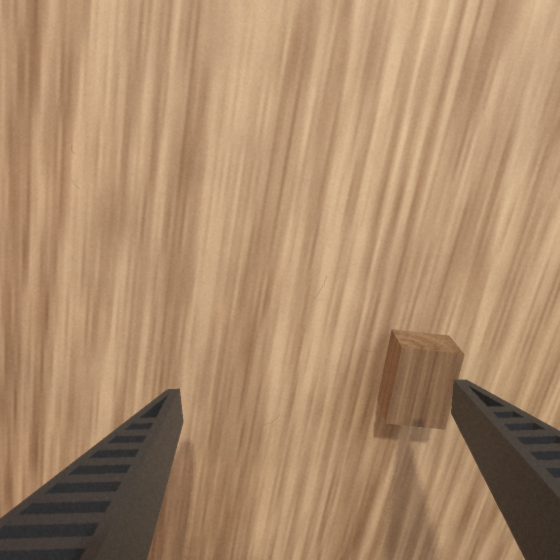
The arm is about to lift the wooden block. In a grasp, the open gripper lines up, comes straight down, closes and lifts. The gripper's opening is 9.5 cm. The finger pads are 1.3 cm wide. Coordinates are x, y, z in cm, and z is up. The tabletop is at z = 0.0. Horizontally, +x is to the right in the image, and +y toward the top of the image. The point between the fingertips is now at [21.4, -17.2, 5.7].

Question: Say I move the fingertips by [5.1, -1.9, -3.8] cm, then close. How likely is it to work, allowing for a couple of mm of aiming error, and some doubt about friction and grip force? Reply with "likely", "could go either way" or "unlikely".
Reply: could go either way

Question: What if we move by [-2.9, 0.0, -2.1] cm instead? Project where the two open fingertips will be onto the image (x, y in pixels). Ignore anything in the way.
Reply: [118, 376] and [359, 368]

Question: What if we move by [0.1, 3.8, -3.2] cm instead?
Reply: [194, 275] and [437, 267]

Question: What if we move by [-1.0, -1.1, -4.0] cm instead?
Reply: [177, 376] and [393, 369]
